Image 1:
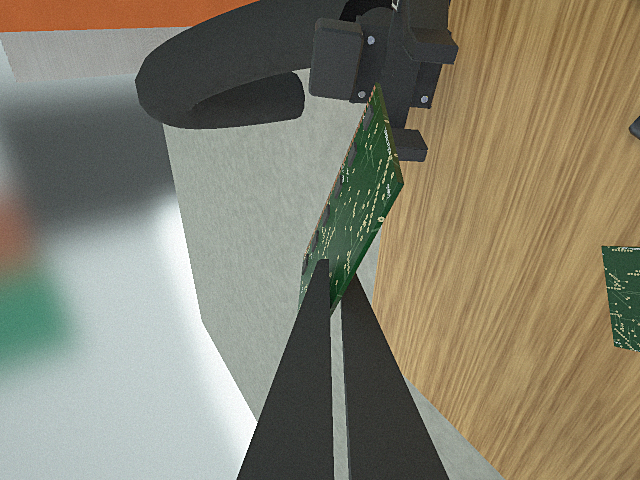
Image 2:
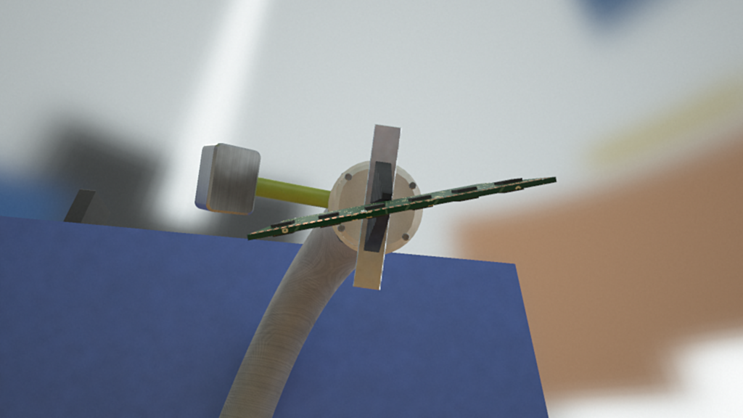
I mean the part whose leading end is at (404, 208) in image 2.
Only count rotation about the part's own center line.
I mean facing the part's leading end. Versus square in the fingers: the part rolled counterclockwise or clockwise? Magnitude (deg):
Counterclockwise, 18.4°

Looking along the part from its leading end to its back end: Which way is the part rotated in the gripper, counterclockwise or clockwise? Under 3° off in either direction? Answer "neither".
Counterclockwise
